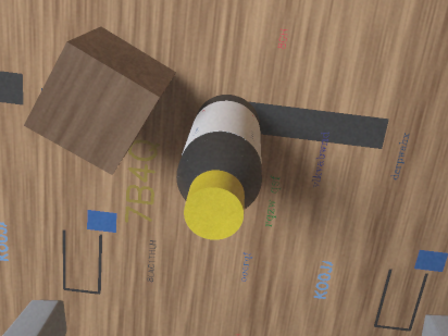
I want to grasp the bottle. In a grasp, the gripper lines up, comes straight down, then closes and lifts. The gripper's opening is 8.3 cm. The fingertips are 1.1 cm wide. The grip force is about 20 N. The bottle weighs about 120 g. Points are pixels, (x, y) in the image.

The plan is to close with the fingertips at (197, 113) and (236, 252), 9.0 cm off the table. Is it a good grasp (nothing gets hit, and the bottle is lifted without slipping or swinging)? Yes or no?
Yes
